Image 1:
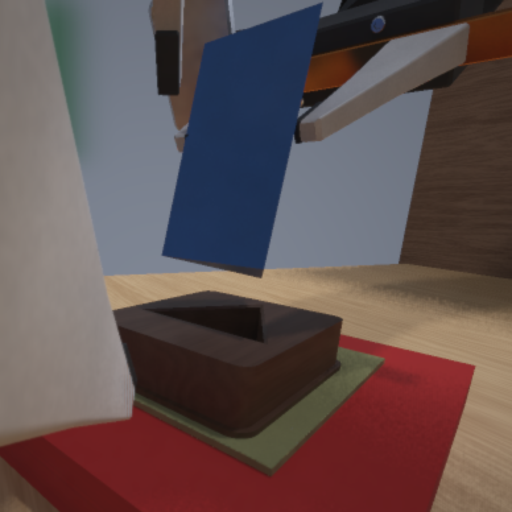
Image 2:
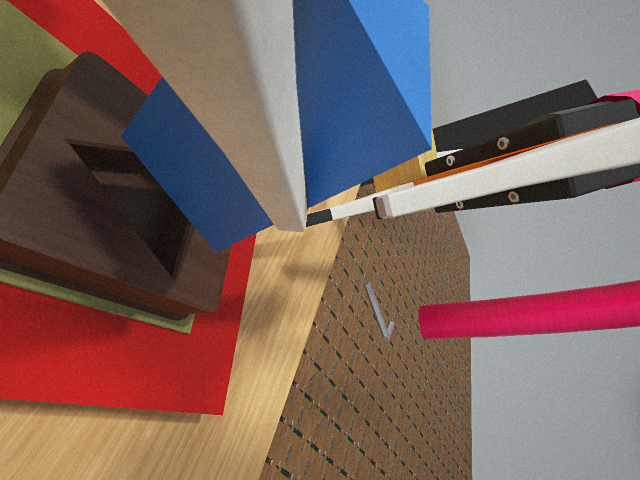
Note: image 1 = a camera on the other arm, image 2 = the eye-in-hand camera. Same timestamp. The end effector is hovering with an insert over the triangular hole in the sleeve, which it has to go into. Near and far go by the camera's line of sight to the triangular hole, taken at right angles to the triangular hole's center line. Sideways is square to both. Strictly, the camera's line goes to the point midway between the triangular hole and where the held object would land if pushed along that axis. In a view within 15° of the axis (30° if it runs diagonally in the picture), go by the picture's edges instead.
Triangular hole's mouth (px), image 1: x=222, y=316
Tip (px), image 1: x=227, y=268
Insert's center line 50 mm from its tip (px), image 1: x=258, y=125
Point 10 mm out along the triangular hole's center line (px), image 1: x=224, y=290
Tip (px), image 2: x=199, y=179
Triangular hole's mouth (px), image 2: x=158, y=194
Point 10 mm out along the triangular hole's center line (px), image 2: x=176, y=187
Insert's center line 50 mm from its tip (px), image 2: x=299, y=98
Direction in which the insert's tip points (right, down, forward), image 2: [-0.69, 0.26, 0.68]
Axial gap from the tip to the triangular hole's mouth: 18.5 mm
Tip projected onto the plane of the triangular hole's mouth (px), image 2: x=163, y=192
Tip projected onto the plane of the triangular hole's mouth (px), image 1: x=223, y=318
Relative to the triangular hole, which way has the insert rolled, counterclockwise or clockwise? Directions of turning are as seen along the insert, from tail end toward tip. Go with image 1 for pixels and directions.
Clockwise
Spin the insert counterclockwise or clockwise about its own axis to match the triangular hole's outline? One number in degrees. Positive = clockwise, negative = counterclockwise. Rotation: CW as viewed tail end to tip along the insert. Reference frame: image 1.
-2.6
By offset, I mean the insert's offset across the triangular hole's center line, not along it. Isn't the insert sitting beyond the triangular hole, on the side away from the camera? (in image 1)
No
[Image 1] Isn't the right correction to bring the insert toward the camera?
No
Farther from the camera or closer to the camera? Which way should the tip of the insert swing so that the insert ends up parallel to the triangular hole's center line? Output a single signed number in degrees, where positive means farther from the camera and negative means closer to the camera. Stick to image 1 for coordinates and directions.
12.5
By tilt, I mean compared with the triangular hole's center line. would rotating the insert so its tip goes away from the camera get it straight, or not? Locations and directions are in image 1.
yes
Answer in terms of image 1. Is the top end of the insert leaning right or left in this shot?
Right.
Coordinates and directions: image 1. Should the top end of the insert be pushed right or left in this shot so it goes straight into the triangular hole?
Left.
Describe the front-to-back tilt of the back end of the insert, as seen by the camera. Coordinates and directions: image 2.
Leaning toward the camera
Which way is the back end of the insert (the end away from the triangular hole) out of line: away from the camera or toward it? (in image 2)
Toward it
